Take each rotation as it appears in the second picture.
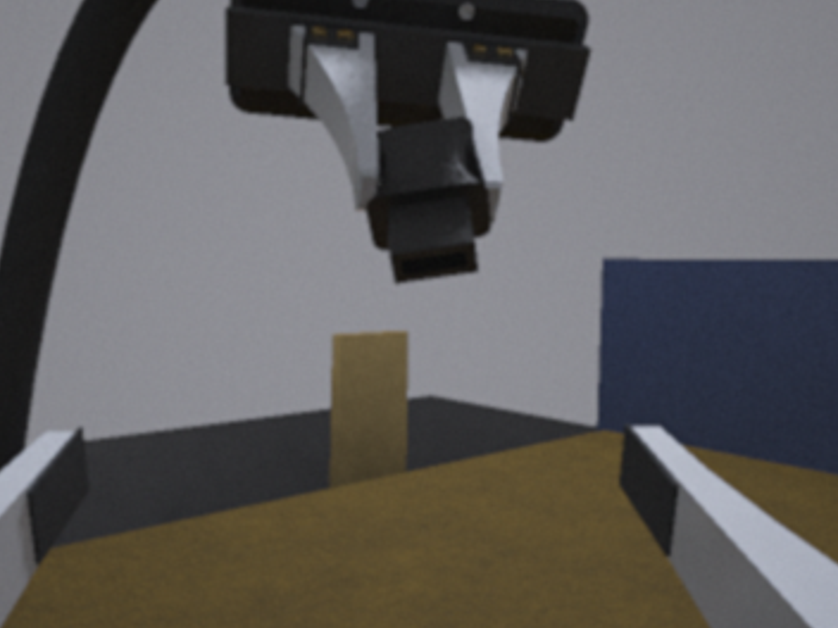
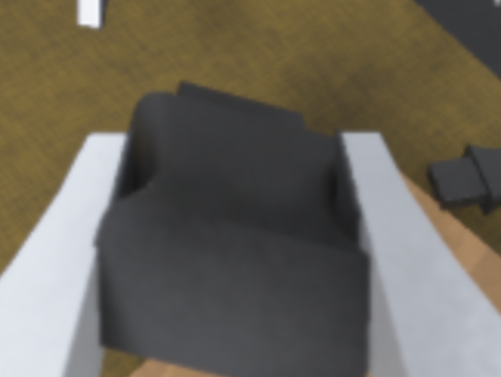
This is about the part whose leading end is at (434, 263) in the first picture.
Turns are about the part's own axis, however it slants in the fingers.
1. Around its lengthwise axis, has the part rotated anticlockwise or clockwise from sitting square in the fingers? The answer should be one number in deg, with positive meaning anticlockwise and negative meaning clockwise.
-16
